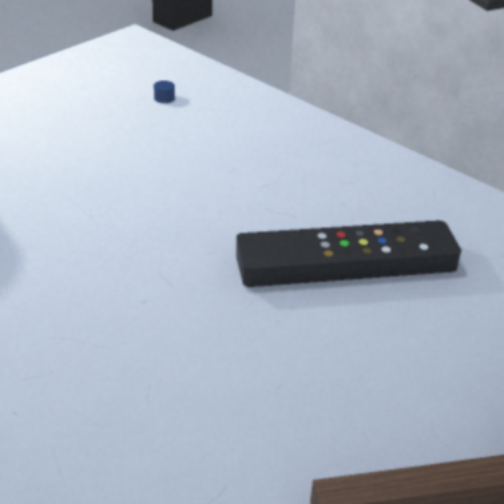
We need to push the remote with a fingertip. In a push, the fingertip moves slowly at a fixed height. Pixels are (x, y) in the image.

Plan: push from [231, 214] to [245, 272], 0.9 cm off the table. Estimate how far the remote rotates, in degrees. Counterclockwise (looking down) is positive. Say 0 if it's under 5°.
22
